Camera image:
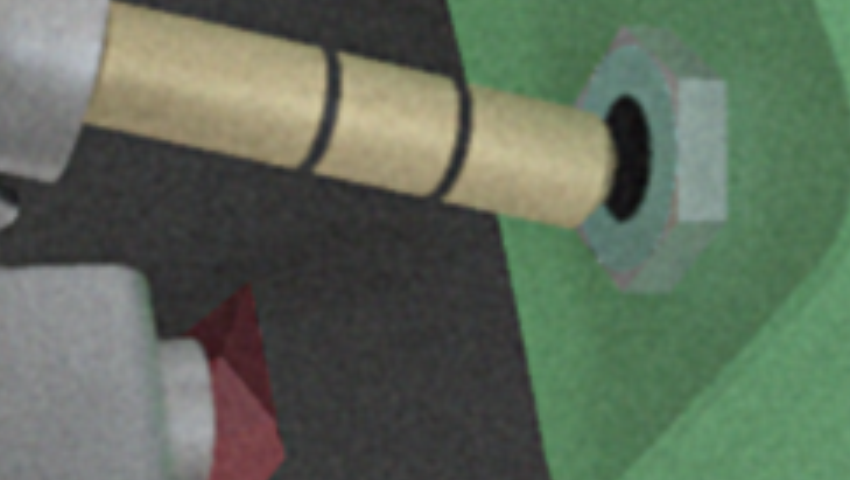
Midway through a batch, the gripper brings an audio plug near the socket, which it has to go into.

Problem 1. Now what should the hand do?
Swing the audio plug's rear end 10° toward the bottom of the picture, pivoting on its tip. Move the audio plug 0.9 mm toward the top of the picture and 0.7 mm away from the viewer. Then slide it straight in.
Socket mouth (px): (624, 158)
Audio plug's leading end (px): (594, 173)
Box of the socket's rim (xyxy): [596, 93, 653, 223]
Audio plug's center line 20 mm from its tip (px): (259, 97)
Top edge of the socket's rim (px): (626, 93)
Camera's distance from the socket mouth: 10.5 cm
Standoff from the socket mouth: 2.2 mm
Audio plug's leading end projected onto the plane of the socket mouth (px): (629, 174)
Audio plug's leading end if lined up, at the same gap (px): (589, 157)
